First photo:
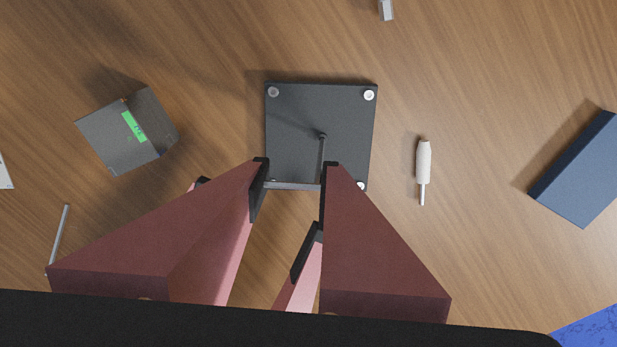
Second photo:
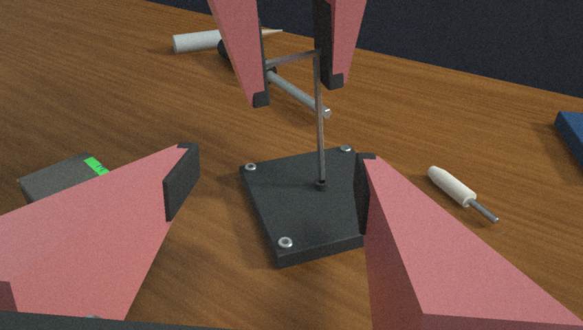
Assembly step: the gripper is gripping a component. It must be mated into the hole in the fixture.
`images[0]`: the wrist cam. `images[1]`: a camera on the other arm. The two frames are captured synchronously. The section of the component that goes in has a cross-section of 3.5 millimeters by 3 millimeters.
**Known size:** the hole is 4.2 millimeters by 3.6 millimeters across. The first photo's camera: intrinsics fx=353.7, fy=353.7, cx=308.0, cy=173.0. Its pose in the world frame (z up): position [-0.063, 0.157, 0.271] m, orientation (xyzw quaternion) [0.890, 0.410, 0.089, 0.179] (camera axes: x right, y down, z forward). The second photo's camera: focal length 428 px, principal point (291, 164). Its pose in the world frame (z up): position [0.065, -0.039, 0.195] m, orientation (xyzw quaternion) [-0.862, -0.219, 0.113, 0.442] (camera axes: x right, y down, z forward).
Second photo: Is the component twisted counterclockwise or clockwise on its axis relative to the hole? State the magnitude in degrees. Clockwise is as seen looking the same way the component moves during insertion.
Unclear from this view: somewhere between 29 deg clockwise and 15 deg counterclockwise. I'd look again from closer, or from another side.
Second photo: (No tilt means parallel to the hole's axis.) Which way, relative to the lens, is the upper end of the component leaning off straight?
Toward the lens
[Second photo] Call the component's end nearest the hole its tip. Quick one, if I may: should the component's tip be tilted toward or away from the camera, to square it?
Toward
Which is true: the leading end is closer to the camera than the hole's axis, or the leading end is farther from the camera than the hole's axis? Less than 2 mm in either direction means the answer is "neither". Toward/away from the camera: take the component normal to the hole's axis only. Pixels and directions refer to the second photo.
neither
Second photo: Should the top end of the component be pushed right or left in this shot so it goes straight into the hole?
Right.
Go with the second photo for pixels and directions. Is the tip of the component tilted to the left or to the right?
The tip is tilted to the right.
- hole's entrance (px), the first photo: (322, 139)
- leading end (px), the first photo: (322, 140)
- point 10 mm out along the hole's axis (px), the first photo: (322, 144)
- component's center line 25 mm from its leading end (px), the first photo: (321, 154)
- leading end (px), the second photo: (321, 178)
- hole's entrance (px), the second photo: (321, 181)
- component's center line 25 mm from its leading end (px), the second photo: (320, 138)
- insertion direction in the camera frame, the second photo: [0.00, 0.81, 0.58]
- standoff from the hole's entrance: 1.8 mm
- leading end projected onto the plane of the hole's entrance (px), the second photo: (321, 181)
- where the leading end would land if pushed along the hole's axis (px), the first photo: (322, 139)
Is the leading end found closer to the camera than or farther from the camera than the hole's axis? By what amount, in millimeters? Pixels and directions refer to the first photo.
0.1 mm closer
